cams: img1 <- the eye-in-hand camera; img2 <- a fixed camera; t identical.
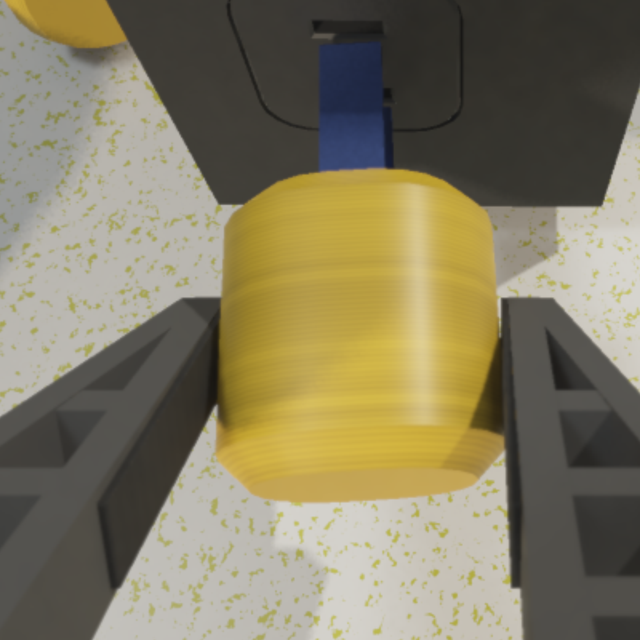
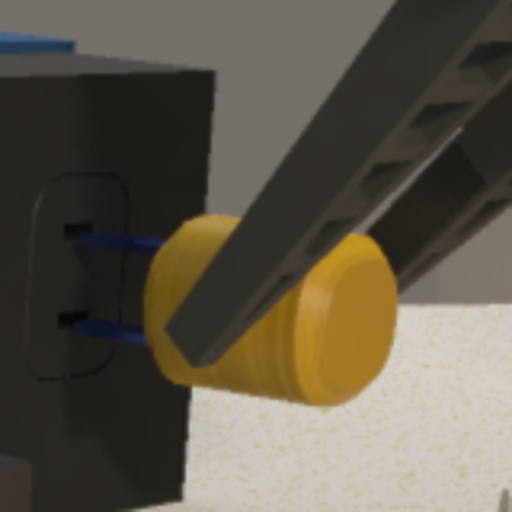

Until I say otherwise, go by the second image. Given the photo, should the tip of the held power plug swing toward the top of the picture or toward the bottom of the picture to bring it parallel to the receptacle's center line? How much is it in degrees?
up, 1 degree
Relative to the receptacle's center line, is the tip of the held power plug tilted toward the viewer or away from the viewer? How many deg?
toward, 4 degrees
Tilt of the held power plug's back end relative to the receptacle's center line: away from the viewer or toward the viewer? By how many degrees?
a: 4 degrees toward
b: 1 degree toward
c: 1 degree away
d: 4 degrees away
d
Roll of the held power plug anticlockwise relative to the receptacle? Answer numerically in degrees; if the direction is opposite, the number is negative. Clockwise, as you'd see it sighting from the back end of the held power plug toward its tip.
1
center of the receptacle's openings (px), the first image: (354, 64)
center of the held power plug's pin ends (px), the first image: (357, 78)
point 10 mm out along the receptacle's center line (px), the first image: (349, 145)
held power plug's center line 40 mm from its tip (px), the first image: (364, 444)
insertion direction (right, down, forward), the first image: [0.00, -0.93, 0.38]
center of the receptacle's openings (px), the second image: (77, 276)
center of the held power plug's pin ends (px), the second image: (86, 281)
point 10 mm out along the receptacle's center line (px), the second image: (134, 285)
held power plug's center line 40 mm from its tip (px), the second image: (336, 320)
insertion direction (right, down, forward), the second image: [-0.77, -0.12, 0.63]
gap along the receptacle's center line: 1.4 mm
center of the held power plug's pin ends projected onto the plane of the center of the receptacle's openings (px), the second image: (78, 280)
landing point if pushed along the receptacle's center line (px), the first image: (358, 67)
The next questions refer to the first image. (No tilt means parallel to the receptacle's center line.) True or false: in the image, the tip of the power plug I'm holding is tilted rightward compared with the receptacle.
False
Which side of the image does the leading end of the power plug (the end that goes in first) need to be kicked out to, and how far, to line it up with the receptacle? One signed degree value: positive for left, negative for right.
-4°
